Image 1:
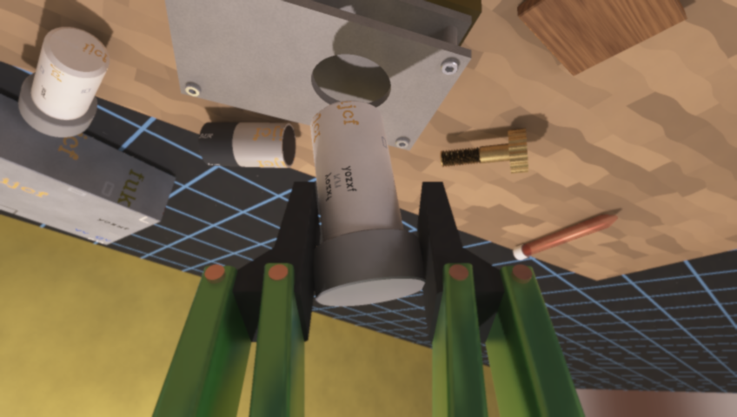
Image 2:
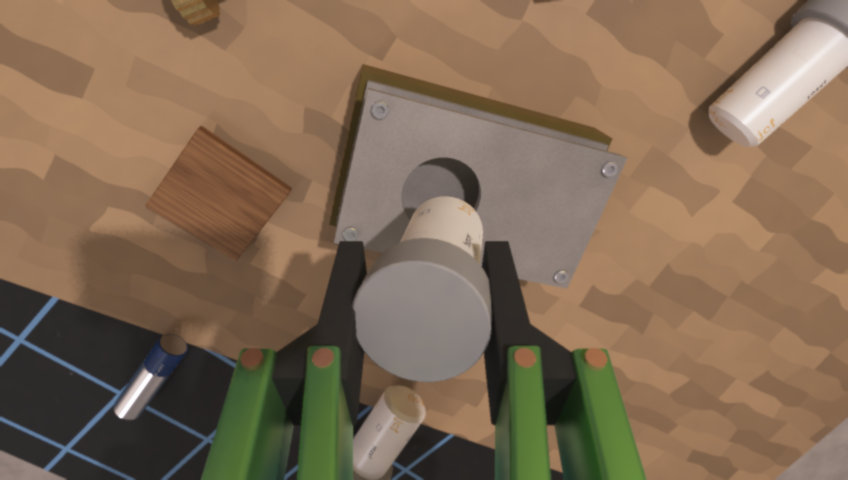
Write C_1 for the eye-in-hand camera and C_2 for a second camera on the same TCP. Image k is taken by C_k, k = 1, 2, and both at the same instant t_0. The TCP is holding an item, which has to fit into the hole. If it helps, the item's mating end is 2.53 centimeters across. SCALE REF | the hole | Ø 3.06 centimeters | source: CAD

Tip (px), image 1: (346,119)
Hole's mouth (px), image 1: (351,85)
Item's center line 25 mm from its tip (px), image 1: (355,182)
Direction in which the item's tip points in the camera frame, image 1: [-0.14, -0.91, 0.38]
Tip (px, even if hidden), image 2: (446,229)
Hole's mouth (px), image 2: (441,196)
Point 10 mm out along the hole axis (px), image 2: (445,206)
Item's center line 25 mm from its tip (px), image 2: (438,259)
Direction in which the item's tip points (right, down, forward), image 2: [0.14, -0.39, 0.91]
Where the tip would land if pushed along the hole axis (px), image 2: (439,207)
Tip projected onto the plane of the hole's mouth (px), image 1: (352,76)
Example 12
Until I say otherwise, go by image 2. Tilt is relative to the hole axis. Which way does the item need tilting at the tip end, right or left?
Left
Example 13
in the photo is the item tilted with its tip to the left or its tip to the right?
right
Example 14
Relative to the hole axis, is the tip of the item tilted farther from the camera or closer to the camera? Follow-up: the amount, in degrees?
8 degrees farther
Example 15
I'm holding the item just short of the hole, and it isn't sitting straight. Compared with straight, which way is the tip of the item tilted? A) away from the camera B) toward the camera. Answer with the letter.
A
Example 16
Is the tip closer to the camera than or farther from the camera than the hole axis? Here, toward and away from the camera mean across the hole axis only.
Farther
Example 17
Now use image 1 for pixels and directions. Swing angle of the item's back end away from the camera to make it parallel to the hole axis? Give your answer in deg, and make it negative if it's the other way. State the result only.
-2
